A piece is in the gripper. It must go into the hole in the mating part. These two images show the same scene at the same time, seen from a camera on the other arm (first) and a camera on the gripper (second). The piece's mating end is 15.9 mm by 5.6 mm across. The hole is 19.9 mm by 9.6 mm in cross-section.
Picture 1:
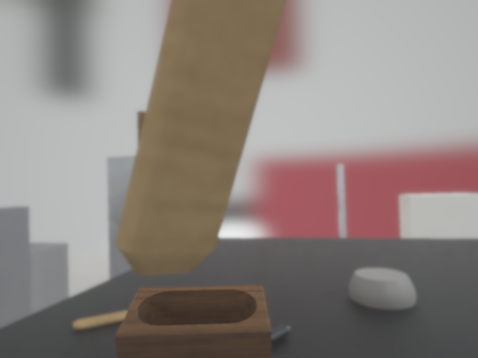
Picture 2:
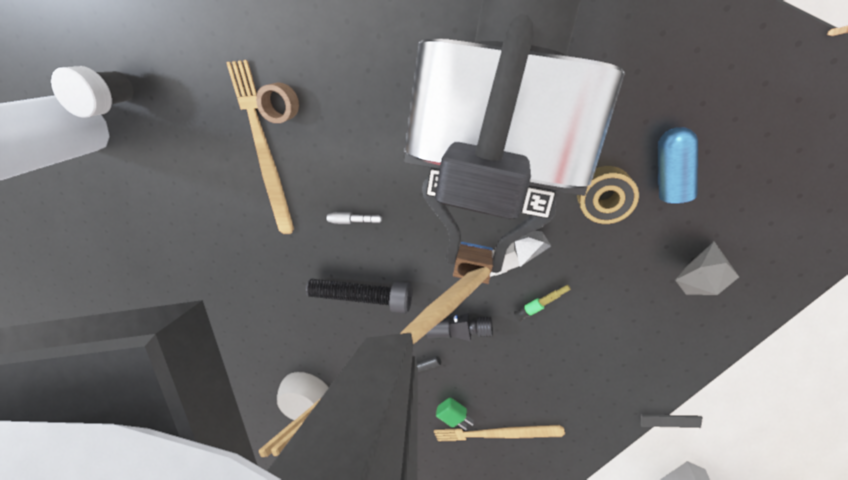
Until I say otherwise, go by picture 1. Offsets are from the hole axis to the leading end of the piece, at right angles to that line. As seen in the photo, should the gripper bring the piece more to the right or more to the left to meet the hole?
It should bring it more to the right.
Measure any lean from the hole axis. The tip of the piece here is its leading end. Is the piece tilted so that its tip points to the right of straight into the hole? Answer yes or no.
no
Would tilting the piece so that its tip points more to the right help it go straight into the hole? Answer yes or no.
yes
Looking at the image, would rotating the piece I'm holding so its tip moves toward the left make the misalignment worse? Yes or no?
Yes
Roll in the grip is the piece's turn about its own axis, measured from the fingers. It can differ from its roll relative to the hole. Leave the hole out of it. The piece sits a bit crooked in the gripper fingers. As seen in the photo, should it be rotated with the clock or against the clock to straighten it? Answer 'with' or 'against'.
with
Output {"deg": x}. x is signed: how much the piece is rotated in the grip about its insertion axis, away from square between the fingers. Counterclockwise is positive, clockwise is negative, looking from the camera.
{"deg": 18}
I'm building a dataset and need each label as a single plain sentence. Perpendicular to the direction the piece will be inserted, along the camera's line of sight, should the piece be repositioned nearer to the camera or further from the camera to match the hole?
It should be repositioned further from the camera.
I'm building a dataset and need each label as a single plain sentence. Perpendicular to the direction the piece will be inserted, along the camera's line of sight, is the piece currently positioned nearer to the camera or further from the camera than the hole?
It is positioned nearer to the camera.
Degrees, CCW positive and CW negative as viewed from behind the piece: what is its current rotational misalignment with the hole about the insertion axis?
35°
